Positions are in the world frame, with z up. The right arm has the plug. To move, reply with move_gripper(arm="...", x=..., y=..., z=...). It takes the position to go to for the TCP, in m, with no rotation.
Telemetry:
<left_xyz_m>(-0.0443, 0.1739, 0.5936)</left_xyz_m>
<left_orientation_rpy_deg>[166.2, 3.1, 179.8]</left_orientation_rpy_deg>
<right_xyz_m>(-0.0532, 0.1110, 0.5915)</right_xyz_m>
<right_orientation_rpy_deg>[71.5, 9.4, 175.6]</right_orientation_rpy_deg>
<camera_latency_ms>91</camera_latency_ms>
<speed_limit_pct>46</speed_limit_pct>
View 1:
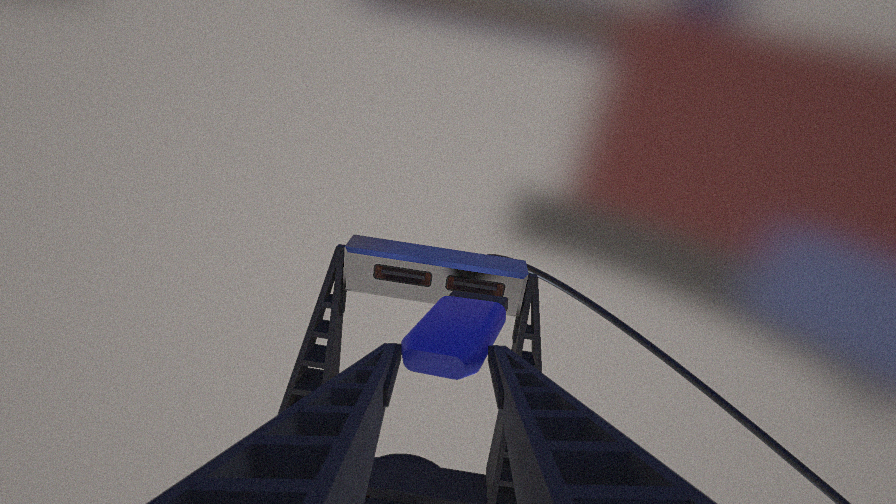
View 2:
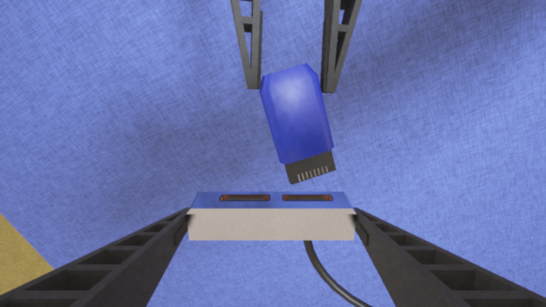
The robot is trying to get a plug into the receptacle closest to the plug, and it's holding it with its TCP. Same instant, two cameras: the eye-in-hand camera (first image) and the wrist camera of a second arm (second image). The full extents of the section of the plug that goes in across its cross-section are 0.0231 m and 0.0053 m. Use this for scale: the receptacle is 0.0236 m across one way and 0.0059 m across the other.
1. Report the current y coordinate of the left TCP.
0.1739

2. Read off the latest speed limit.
46%
